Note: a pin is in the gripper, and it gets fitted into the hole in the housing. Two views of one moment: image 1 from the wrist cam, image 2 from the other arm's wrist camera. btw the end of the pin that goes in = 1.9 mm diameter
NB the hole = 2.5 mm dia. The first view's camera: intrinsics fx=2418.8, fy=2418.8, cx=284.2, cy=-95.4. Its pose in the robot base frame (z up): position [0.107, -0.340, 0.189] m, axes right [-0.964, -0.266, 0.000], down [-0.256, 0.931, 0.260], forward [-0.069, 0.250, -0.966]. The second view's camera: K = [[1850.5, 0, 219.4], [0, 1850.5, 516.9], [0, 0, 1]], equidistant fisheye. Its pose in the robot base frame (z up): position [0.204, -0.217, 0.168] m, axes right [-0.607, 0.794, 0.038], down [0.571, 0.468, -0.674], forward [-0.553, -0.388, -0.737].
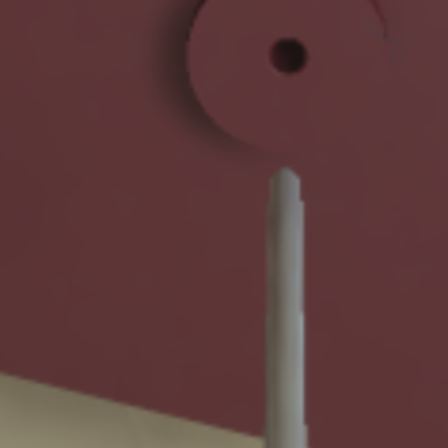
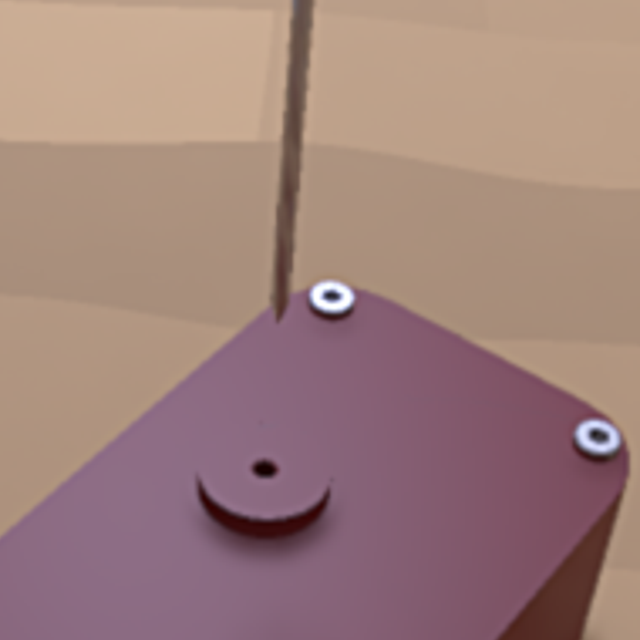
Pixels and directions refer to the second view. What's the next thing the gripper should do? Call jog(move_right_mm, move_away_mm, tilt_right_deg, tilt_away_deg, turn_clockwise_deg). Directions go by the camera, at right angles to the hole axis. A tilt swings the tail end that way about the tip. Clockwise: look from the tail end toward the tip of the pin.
jog(-0.2, 0.3, 0, 0, 0)
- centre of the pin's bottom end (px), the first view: (284, 168)
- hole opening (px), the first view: (287, 57)
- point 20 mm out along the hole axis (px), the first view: (288, 163)
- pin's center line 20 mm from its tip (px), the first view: (284, 307)
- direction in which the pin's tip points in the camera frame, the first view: [0.00, -0.26, 0.97]
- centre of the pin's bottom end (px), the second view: (278, 323)
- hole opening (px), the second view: (264, 468)
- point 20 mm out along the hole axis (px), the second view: (276, 323)
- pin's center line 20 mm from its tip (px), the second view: (291, 153)
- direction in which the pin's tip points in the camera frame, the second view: [-0.04, 0.67, 0.74]
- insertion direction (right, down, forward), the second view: [-0.04, 0.67, 0.74]
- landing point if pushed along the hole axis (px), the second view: (266, 470)
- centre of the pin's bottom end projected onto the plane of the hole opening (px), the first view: (284, 60)
